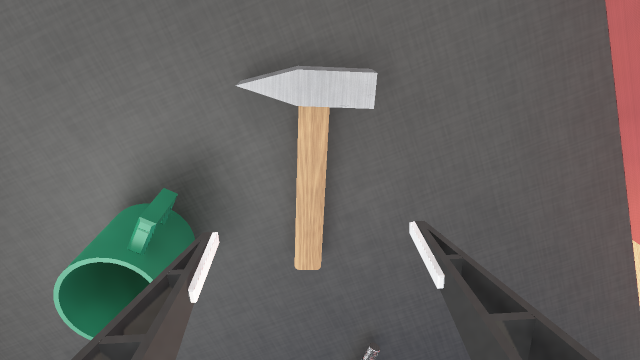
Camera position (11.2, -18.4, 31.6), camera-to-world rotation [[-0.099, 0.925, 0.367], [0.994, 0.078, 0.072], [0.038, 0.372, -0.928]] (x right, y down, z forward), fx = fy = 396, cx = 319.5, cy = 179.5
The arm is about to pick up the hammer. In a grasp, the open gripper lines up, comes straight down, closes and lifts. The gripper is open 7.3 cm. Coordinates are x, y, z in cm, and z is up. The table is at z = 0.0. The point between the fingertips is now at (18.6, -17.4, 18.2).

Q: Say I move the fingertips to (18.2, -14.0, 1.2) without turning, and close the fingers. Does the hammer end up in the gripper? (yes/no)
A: no
